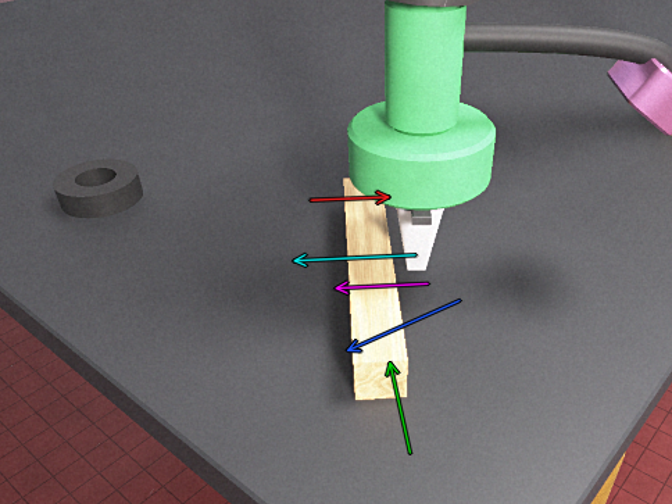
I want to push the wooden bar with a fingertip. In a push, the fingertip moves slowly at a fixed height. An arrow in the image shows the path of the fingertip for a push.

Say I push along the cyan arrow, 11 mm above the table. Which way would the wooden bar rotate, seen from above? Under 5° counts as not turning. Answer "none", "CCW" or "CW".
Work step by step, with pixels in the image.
The push goes from (415, 255) to (294, 260).
In the image, it goes mostly left.
The center of mass is at (369, 270). Projected to the push's height, it's at (370, 274).
The push's line passes above the center of mass.
Pushing left, above the center of mass, turns it counterclockwise.
Answer: CCW
